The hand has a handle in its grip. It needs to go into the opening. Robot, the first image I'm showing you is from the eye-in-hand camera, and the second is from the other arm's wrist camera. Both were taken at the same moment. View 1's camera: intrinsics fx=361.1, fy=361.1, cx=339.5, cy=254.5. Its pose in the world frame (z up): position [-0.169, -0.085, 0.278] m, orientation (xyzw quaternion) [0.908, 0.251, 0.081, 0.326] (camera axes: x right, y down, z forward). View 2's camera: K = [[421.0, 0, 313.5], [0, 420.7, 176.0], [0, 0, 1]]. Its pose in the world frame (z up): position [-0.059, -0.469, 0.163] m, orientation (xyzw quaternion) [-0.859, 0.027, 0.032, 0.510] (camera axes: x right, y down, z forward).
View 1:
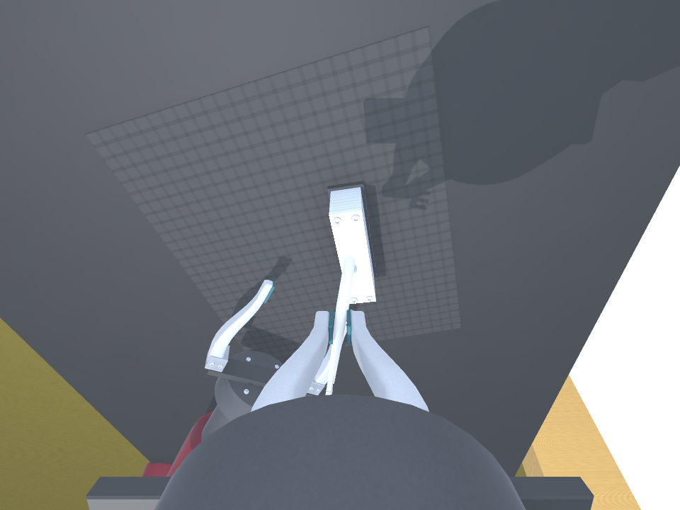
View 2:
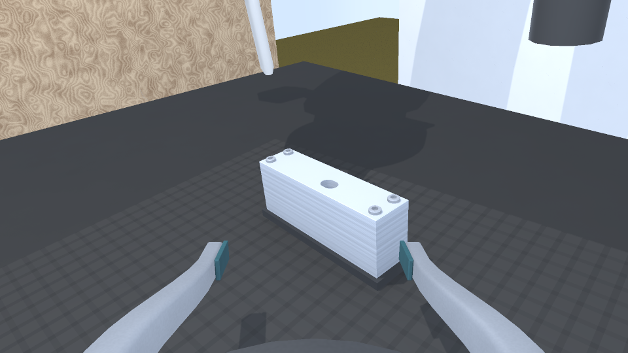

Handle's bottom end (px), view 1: (350, 258)
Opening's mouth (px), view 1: (352, 268)
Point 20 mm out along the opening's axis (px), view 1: (352, 284)
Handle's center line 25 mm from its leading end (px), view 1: (345, 285)
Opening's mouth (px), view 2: (329, 184)
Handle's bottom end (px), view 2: (268, 73)
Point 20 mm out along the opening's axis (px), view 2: (326, 152)
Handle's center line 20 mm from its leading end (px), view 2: (261, 40)
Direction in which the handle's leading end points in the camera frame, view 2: [0.17, 0.83, 0.52]
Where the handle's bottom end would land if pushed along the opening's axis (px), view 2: (279, 153)
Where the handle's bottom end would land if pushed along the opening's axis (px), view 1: (349, 213)

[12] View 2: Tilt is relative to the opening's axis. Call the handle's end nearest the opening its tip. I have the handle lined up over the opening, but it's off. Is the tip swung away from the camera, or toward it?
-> Away from the camera.

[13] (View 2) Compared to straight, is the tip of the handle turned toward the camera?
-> No

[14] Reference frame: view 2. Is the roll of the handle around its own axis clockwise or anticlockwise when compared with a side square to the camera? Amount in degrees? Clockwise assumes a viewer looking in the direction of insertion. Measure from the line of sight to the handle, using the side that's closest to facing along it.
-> Unclear from this view: somewhere between 10° anticlockwise and 37° anticlockwise. I'd look again from closer, or from another side.

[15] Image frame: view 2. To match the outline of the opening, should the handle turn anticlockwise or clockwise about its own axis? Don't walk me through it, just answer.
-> Anticlockwise

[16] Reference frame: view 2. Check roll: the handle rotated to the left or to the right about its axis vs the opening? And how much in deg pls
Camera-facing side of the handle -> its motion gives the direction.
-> 13° left

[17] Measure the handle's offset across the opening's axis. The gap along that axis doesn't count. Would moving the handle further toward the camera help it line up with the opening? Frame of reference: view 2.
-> Yes

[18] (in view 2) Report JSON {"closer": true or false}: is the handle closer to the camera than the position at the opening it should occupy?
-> {"closer": false}

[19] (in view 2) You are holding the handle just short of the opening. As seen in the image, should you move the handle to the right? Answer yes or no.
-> Yes

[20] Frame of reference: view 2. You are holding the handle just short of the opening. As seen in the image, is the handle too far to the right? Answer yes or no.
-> No
